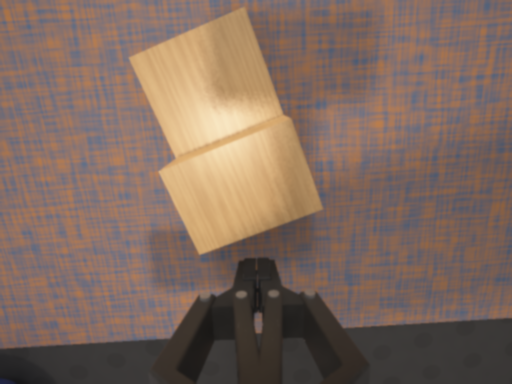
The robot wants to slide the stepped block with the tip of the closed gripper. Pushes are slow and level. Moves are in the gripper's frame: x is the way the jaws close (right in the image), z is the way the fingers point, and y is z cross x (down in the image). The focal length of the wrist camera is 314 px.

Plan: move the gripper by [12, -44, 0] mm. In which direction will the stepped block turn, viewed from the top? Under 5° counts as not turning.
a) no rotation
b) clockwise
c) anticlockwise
c

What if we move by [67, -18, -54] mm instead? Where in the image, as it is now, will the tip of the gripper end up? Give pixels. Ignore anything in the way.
[446, 303]
